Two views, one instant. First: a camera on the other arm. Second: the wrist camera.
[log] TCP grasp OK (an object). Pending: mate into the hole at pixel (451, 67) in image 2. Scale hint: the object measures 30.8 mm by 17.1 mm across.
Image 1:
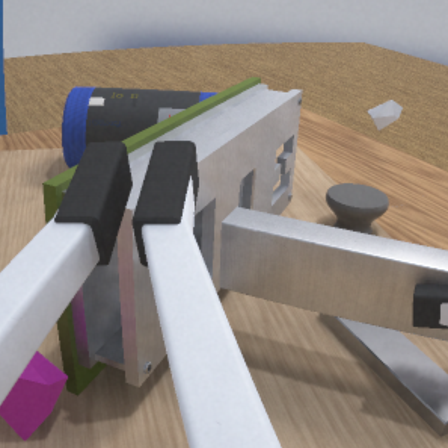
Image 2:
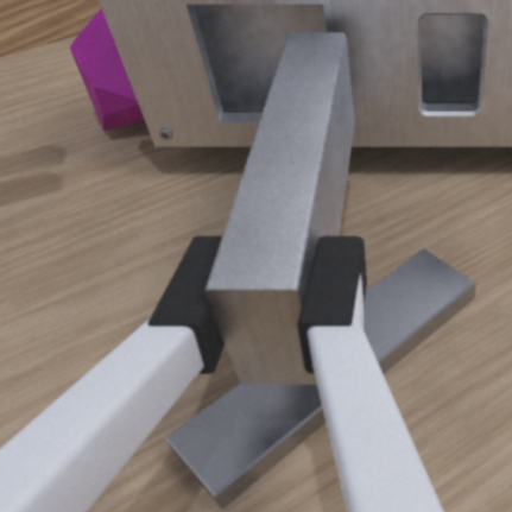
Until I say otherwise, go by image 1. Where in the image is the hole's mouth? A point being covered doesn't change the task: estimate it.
(246, 207)
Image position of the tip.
(228, 247)
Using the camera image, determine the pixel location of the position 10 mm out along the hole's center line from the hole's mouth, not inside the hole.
(265, 211)
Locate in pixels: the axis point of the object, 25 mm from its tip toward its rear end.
(285, 260)
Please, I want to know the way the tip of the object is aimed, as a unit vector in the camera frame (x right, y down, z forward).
[-0.95, -0.19, 0.27]
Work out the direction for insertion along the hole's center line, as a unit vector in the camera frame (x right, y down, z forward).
[-0.95, -0.20, 0.26]
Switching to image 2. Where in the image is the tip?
(323, 81)
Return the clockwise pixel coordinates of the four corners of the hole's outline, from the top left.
(420, 16), (485, 16), (478, 113), (421, 113)
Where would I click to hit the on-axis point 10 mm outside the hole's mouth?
(452, 84)
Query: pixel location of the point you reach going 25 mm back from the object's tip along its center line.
(312, 127)
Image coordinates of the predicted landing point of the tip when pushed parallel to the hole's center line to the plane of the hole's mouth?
(325, 69)
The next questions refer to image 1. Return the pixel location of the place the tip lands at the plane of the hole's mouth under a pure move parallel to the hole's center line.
(212, 243)
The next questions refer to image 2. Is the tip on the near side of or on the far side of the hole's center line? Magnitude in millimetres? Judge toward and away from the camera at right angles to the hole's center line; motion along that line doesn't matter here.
5.2 mm to the far side
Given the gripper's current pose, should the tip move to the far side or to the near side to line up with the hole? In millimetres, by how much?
5.2 mm to the near side
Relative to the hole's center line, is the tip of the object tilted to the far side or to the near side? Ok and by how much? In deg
1° to the far side
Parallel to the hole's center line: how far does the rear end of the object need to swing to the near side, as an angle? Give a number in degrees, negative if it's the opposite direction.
-1
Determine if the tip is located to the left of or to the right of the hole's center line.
left
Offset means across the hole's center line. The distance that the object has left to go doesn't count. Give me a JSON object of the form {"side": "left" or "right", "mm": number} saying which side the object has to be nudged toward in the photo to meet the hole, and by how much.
{"side": "right", "mm": 39.4}
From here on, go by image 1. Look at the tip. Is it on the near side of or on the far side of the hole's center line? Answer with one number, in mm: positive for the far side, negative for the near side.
-34.9
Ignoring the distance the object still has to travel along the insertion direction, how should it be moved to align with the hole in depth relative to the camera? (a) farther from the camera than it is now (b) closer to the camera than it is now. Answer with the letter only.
a
